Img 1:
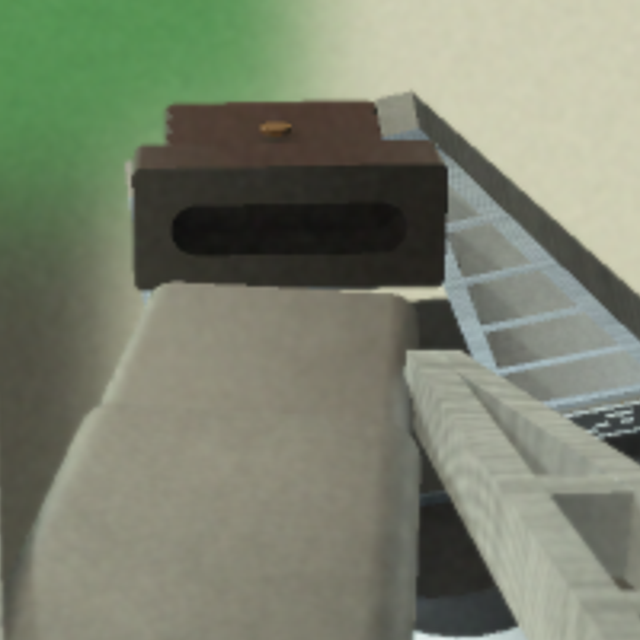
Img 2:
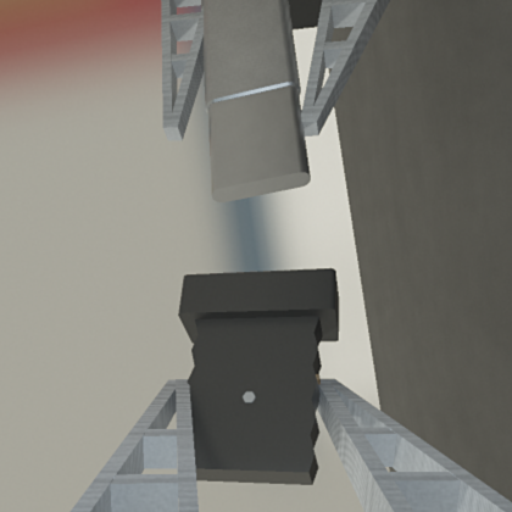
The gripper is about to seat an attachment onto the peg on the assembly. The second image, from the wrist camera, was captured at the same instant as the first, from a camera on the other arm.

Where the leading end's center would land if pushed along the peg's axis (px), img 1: (262, 325)
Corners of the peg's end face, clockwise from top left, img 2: (210, 190), (308, 170), (311, 185), (215, 204)
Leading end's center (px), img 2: (261, 288)

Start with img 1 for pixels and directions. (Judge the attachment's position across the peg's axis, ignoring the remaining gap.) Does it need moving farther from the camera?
No.

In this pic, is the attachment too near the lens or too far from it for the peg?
Too far

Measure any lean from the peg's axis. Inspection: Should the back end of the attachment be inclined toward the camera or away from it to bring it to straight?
The back end should be inclined 2° toward the camera.

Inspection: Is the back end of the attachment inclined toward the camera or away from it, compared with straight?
The back end is inclined 2° away from the camera.

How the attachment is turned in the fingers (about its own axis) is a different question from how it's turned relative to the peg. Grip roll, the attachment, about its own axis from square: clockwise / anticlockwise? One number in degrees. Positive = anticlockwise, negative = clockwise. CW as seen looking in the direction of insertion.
15

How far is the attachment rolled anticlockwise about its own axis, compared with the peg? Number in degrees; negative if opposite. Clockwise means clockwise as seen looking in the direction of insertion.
-1
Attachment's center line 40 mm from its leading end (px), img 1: (270, 139)
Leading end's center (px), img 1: (288, 229)
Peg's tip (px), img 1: (280, 314)
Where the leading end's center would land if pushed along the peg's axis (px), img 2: (253, 186)
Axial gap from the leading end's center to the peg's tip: 31.1 mm
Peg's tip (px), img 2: (260, 187)

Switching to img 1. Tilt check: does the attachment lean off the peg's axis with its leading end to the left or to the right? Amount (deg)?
Right, 8°

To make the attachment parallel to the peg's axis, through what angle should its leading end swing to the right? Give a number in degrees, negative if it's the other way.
-8
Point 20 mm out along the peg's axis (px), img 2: (266, 251)
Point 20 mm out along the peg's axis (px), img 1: (296, 250)
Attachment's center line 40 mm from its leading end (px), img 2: (248, 454)

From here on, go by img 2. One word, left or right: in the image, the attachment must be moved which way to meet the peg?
right

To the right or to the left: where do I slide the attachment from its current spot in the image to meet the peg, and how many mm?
To the right, 1.8 mm

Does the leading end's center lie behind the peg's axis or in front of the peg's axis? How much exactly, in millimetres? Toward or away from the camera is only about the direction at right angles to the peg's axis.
In front, 1.0 mm

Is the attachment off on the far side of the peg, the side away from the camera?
No
